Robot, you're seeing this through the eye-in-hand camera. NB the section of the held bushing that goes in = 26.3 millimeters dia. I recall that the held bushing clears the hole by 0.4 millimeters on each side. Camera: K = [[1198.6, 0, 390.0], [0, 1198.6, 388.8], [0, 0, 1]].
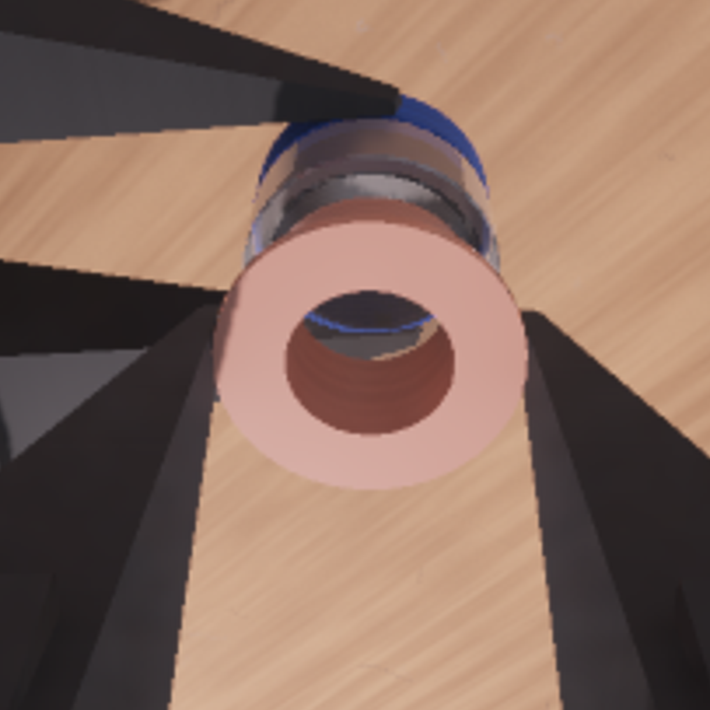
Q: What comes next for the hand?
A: It's lined up and straight, so slide it straight in.
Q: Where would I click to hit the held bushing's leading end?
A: (371, 294)
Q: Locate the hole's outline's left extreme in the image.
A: (265, 275)
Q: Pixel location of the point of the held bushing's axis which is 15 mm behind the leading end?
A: (370, 358)
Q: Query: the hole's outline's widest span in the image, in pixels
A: 212 px
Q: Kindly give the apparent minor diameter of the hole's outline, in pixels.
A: 187 px
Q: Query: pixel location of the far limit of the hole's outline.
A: (370, 366)
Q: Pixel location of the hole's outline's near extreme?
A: (373, 178)
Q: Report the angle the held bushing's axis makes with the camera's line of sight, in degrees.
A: 28.8 degrees
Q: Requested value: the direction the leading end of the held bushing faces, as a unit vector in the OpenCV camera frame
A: [0.00, -0.55, 0.84]
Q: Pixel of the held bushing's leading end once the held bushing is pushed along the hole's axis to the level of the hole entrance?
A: (371, 279)
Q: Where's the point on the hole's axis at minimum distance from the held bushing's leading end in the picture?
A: (371, 292)
